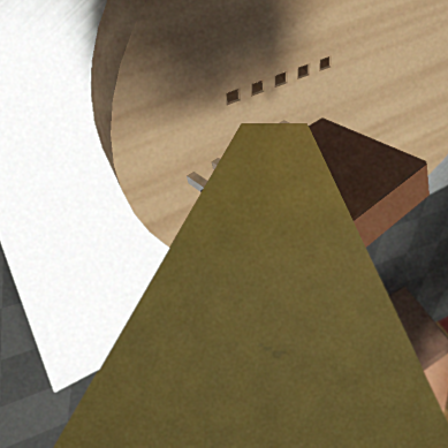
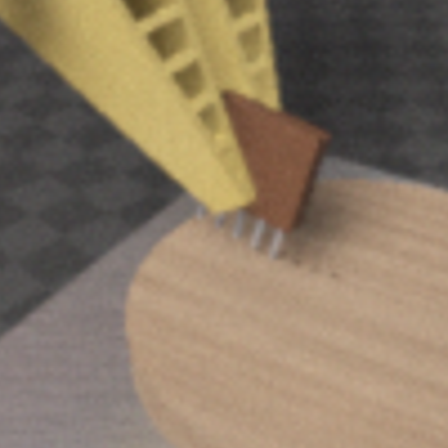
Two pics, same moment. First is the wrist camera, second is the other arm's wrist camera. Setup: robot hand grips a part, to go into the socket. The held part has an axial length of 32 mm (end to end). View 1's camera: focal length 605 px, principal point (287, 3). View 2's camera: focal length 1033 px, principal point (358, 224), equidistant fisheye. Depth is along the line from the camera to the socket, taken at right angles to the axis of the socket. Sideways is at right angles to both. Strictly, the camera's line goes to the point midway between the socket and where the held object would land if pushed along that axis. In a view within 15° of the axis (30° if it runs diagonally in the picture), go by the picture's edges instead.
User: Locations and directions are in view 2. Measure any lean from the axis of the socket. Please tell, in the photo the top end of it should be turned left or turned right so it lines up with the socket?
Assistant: left
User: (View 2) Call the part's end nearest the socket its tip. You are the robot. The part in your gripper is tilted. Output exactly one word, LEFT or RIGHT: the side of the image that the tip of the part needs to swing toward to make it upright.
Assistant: RIGHT
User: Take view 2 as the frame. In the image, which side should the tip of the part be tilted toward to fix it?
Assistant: Right
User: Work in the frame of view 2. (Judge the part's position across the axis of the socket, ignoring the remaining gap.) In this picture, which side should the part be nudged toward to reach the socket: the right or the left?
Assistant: It should be nudged toward the right.
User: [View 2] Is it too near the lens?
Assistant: No
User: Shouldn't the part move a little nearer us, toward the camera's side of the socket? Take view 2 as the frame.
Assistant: Yes
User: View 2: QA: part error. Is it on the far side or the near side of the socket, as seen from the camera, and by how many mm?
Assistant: Far side, 1.5 mm
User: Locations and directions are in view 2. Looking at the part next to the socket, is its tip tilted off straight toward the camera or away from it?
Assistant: Its tip is tilted off toward the camera.
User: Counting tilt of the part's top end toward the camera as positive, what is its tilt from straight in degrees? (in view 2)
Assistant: -6°
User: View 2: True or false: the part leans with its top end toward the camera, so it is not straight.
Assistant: False
